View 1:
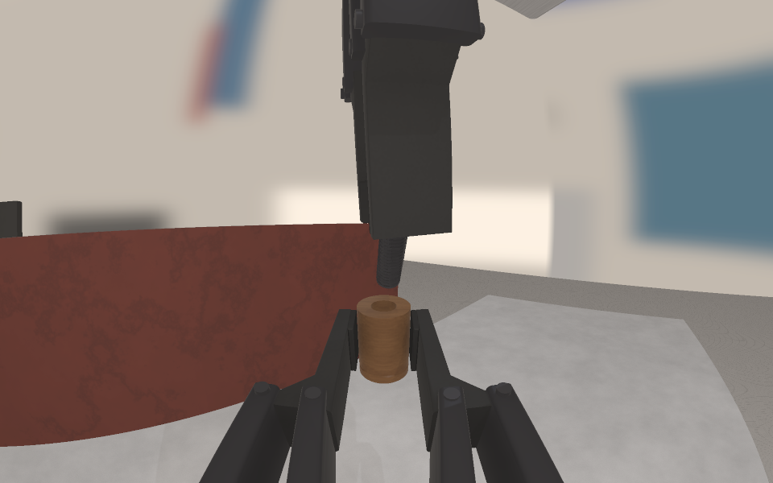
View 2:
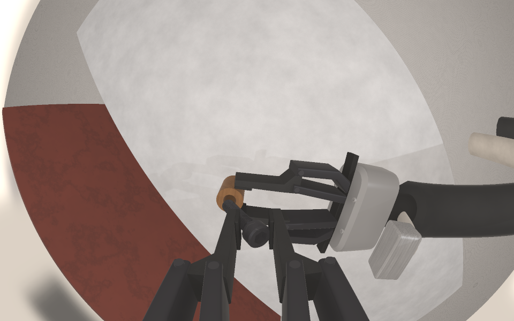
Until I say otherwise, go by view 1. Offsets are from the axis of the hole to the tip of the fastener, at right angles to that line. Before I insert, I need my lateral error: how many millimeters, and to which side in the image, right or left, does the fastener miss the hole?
1.8 mm, right
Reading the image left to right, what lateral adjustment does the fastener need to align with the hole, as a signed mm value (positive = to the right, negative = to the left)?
-1.8 mm
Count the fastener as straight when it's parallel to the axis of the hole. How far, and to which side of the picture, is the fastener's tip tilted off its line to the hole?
4° to the left
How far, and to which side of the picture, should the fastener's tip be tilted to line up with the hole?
4° to the right
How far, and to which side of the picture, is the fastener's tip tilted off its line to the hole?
4° to the left
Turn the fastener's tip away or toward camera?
toward
